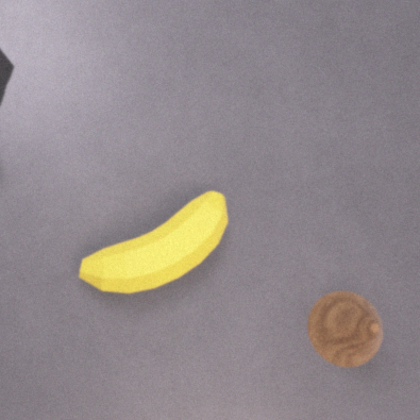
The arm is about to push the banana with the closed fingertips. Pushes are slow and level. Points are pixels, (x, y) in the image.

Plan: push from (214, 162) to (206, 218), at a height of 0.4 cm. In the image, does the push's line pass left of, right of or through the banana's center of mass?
Right of it

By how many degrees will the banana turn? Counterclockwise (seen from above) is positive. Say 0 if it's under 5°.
-16
